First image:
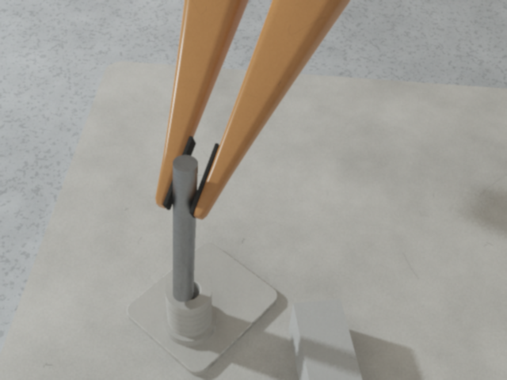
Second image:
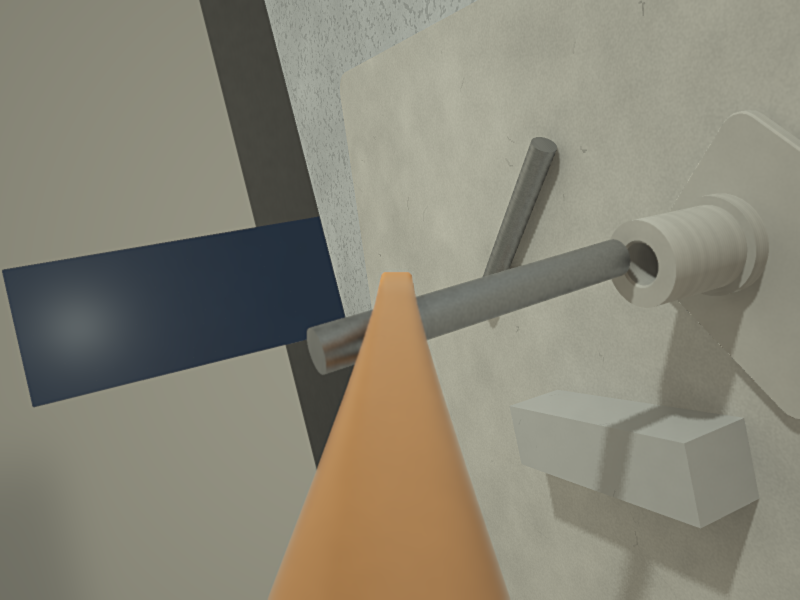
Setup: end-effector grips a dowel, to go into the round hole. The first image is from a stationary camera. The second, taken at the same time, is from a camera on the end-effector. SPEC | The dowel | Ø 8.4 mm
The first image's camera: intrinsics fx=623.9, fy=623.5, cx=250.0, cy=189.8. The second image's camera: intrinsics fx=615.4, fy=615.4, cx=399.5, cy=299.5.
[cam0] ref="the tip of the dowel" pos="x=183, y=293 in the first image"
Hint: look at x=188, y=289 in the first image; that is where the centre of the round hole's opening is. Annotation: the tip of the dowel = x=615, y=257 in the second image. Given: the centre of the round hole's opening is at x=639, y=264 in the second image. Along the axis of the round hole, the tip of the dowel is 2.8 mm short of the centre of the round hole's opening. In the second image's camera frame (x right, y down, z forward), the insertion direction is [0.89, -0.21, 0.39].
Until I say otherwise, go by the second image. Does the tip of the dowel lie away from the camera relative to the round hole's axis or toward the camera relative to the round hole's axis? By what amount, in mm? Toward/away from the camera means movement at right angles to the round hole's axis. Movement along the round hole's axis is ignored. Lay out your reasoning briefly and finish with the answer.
The second image: tip at x=615, y=257, round hole at x=639, y=264
The first image: tip at x=183, y=293, round hole at x=188, y=289
Let g be the gap along the axis, d the offset away from the second image's camera, and s the offset downward in the second image
s ≈ -2.7 mm
In the second image it looks 4.4 mm out along the axis: 0.71 g + 0.7 d + 0.01 s = 4.4
In the first image it looks -1.5 mm out along the axis: 0.57 g - 0.82 d + 0.09 s = -1.5
Solving: g = 2.8 mm, d = 3.5 mm
Answer: 3.5 mm away
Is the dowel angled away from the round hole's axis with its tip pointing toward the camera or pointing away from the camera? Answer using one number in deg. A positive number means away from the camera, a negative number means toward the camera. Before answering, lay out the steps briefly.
Tip at x=615, y=257
50 mm back along its center line: x=422, y=318
If it were straight, that would be at x=415, y=306
The difference has a component of 3.6 px toward the camera
At about 2.21 px/mm, that's 3.6 / 2.21 = 1.6 mm
Its back end leans asin(1.6 / 50) = 2° that way, so its tip points away from the camera
Answer: 2
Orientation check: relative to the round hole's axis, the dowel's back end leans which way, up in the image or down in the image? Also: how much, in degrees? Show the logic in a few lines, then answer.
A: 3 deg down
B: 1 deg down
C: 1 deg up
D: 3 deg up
Tip at x=615, y=257
50 mm back along its center line: x=422, y=318
If it were straight, that would be at x=415, y=306
The difference has a component of 12.9 px down in the image
At about 5.32 px/mm, that's 12.9 / 5.32 = 2.4 mm
Its back end leans asin(2.4 / 50) = 3° that way, so its tip points up in the image
Answer: A
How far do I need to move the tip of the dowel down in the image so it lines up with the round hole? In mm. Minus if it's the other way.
2.7
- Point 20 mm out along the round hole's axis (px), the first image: x=187, y=260
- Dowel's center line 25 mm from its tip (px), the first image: x=183, y=254
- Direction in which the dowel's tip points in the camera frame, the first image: [-0.09, 0.71, 0.69]
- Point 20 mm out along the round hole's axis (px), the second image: x=566, y=282
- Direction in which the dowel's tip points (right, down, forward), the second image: [0.87, -0.25, 0.42]
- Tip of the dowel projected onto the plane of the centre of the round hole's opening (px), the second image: x=624, y=255
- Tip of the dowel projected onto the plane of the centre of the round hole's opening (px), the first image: x=183, y=297
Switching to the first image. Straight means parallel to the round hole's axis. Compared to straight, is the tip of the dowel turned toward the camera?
Yes
